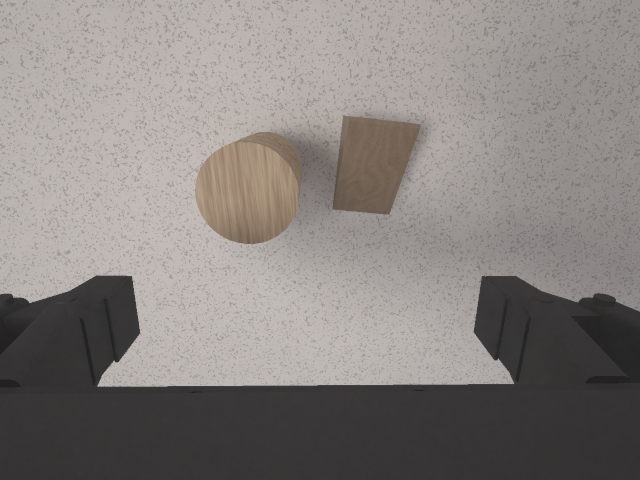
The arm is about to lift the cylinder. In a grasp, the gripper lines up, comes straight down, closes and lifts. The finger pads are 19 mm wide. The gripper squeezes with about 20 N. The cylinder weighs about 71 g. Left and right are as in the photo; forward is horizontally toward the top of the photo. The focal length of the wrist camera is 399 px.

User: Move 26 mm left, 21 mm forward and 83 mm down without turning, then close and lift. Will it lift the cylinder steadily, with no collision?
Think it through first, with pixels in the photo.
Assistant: Open fingertips: [147, 185] and [360, 186]
Their height above the table: 56 mm
Way in: clear.
The fingers overlap it by 23 mm from their tips.
Width at the pads: 43 mm
Once gripped, the pads press on it head-on.
Weight: about 71 g
Center of mass: [258, 179], 0 mm horizontally from the middle of where it's gripped
The pads can hold that.
Answer: Yes

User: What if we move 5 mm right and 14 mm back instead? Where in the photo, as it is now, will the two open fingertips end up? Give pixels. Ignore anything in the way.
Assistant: [160, 345] and [488, 344]

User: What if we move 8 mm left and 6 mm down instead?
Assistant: [117, 295] and [443, 295]
